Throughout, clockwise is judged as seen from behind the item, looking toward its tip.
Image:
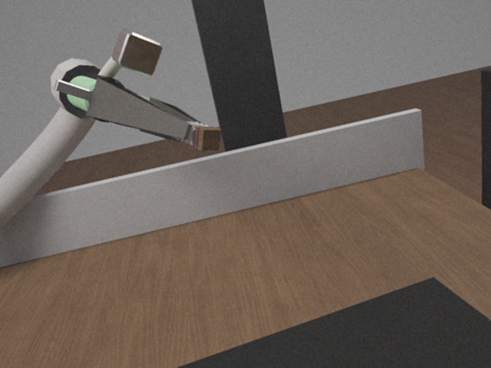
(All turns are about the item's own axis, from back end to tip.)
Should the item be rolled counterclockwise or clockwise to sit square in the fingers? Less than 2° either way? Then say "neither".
Counterclockwise
